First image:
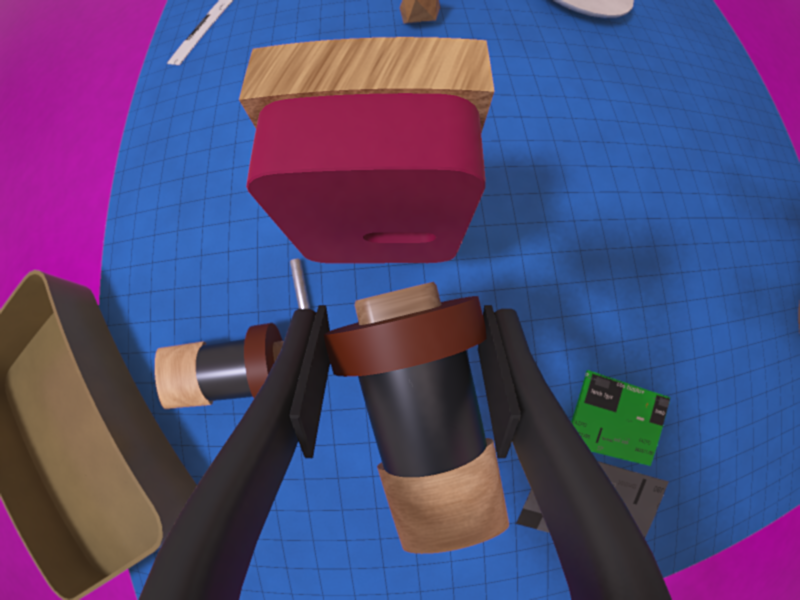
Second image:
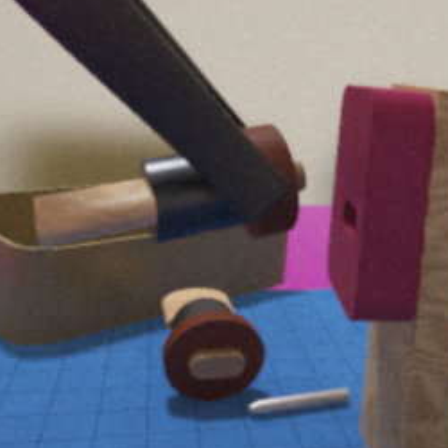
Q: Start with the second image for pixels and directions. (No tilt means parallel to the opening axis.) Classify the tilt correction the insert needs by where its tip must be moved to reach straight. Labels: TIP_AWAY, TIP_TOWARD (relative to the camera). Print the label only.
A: TIP_TOWARD
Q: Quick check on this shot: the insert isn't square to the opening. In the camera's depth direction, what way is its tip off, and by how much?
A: Away from the camera, 12°
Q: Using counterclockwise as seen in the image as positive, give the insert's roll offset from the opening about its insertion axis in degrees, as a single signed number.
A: 2
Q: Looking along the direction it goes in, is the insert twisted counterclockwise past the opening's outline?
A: Yes.
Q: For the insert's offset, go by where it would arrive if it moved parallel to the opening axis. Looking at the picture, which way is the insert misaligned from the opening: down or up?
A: Up
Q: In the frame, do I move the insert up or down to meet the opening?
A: down
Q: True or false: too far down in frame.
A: False
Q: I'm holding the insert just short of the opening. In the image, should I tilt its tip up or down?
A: Down
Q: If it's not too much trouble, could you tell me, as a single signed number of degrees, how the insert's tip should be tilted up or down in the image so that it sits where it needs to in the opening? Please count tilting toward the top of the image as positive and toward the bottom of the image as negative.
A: -14°
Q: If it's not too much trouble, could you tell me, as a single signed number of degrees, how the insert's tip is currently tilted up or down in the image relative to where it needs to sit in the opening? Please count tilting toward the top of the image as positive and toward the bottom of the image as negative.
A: +14°
